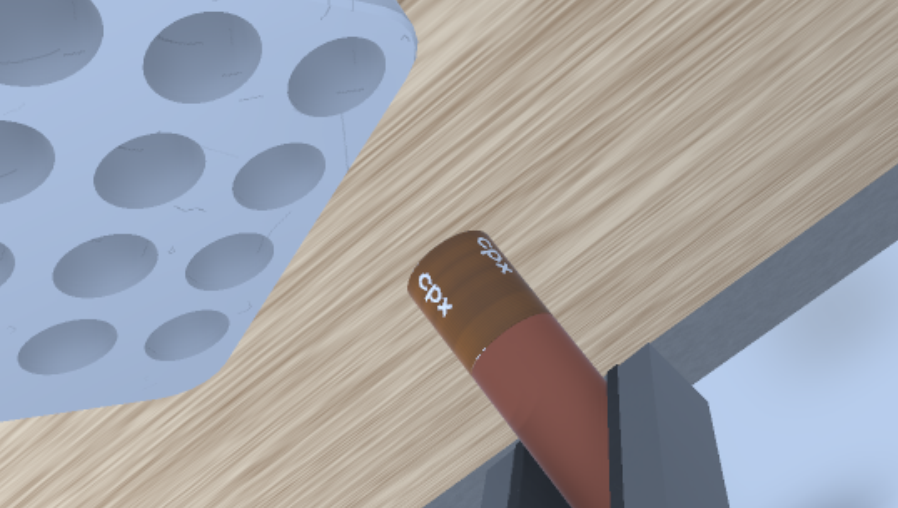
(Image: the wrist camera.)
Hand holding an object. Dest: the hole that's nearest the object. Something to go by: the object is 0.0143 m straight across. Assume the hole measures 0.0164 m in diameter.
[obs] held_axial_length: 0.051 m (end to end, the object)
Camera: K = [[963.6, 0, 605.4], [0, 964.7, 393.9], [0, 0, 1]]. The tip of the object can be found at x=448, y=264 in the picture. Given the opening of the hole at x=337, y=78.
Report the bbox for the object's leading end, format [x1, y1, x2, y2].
[406, 228, 488, 298]
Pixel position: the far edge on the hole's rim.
x=355, y=107
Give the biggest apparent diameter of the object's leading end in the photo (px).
99
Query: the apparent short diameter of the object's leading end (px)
45
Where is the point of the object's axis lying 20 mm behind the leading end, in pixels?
x=529, y=367
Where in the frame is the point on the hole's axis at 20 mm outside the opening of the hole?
x=397, y=174
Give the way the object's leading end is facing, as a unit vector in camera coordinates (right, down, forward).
[-0.61, -0.75, 0.25]
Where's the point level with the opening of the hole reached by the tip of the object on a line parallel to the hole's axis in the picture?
x=332, y=75
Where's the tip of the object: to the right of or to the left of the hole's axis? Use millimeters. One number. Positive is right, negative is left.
-0.5
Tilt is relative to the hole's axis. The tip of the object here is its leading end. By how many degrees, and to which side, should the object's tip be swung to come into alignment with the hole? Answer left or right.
6 degrees, right
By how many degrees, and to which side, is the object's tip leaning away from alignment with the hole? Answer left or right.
6 degrees, left
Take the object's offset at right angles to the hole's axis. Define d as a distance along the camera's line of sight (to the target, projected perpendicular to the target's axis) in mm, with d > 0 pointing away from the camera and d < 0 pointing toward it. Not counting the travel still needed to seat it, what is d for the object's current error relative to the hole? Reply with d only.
-1.1
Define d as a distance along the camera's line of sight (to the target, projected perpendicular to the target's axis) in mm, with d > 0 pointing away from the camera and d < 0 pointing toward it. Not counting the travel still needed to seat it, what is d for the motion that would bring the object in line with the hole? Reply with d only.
1.1
